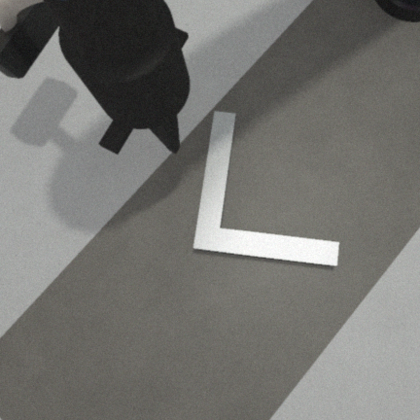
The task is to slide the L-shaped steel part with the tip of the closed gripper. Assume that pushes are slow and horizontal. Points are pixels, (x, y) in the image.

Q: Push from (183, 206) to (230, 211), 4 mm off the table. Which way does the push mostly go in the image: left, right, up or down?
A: right

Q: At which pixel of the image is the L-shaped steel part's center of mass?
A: (242, 210)

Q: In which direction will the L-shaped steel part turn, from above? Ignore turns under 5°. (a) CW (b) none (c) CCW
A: b
